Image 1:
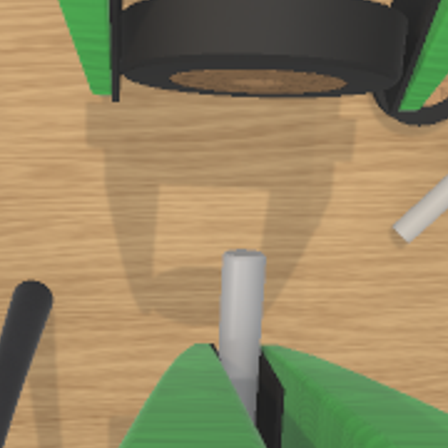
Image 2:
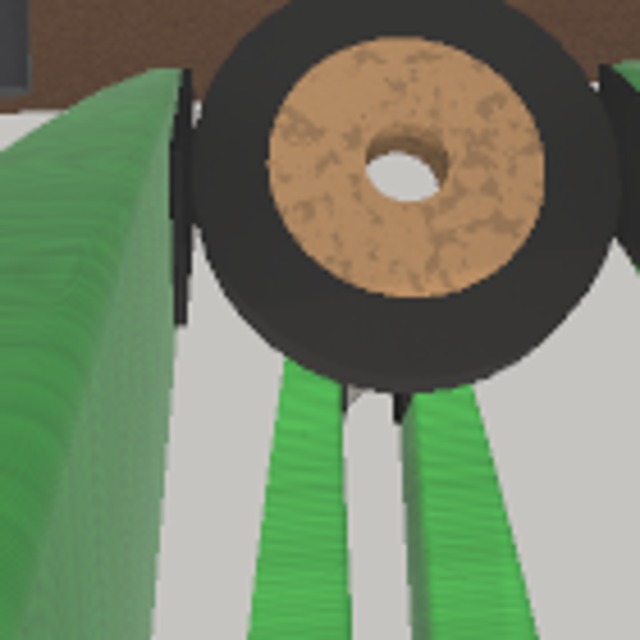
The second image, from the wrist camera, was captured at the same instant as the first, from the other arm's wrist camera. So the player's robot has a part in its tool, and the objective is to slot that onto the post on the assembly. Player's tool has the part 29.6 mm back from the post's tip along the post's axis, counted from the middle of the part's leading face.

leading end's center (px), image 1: (256, 82)
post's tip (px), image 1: (244, 253)
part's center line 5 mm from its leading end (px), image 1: (259, 51)
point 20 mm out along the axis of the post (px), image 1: (250, 141)
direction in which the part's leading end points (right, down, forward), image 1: [-0.04, 0.97, 0.25]
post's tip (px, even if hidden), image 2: (377, 237)
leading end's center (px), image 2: (398, 190)
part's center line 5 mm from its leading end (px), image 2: (403, 175)
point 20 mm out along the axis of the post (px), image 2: (389, 199)
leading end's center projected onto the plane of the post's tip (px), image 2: (379, 248)
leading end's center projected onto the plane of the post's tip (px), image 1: (246, 254)
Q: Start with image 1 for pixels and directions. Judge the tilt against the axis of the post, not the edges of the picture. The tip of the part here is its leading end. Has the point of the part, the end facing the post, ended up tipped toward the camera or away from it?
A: Toward the camera
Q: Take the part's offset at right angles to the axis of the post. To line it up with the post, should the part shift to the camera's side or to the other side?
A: the other side
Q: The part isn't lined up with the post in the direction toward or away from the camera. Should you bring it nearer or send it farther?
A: Farther
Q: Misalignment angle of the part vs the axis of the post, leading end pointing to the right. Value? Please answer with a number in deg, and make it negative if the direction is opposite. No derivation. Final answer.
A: -1
